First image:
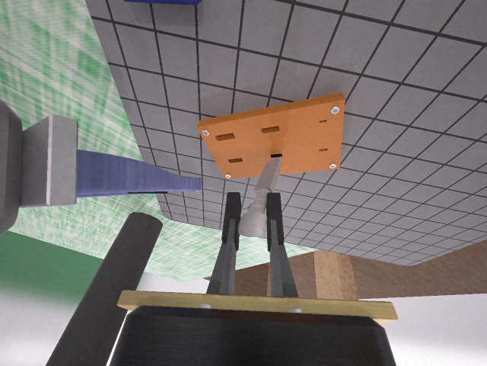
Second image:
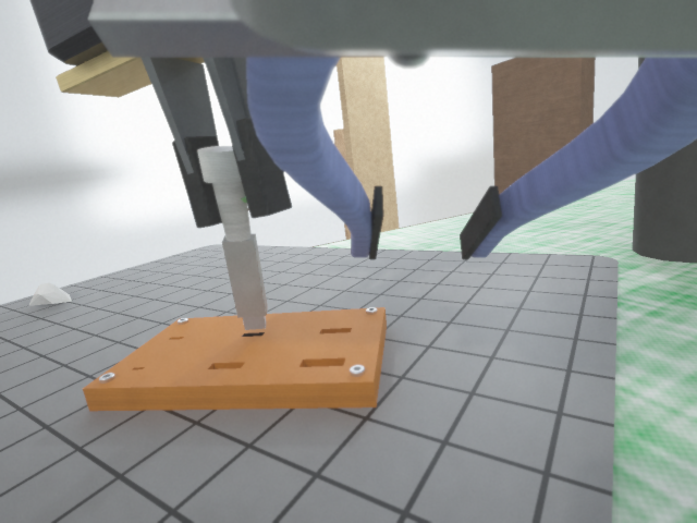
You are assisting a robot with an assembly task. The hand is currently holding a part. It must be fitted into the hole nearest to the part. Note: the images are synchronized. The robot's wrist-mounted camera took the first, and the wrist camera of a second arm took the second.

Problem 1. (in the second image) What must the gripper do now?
Swing the part's rear end 14.8° farther from the camera, pivoting on its tip. Roll it 12.1° clockwise, as seen from its rear end. Move the part 2 mm left and 1 mm closer to the camera. Then guide it straight in.
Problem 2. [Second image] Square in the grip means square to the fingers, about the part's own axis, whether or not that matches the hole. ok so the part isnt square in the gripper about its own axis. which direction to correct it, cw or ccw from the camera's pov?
cw
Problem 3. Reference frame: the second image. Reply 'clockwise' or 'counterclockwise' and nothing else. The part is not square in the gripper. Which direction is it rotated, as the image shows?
counterclockwise
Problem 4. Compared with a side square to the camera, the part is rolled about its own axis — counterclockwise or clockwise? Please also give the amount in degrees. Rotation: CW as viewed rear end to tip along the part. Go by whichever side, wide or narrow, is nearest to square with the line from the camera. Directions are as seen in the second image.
clockwise, 13.1°
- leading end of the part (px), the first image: (275, 159)
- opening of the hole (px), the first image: (276, 155)
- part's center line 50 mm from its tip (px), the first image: (260, 201)
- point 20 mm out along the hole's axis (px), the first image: (275, 174)
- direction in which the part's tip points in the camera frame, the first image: [0.31, -0.61, 0.73]
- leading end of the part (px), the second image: (255, 327)
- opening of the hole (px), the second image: (253, 334)
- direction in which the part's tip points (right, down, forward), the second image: [0.04, 0.88, 0.48]
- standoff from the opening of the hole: 2 mm
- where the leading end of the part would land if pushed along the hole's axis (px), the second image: (256, 332)
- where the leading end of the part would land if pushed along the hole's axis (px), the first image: (275, 157)
